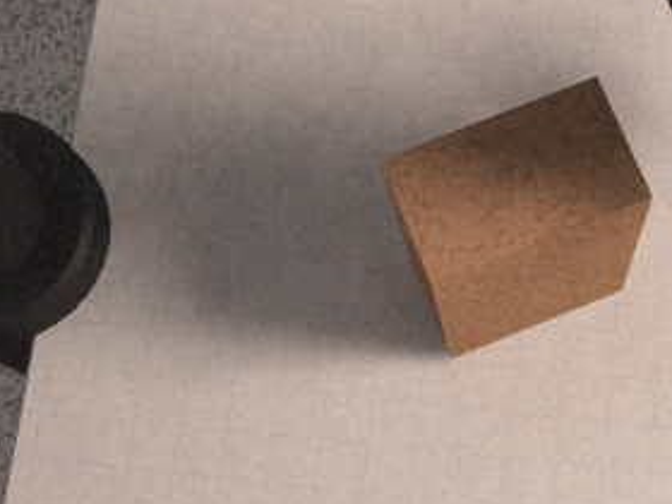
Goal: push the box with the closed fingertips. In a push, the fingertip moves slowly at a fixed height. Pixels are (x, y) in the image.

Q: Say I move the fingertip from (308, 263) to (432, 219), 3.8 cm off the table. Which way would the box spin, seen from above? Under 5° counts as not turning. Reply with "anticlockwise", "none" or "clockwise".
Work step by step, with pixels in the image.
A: In the image, it goes mostly right.
The center of mass is at (515, 233). Projected to the push's height, it's at (515, 243).
The push's line passes above the center of mass.
Pushing right, above the center of mass, turns it clockwise.
Answer: clockwise
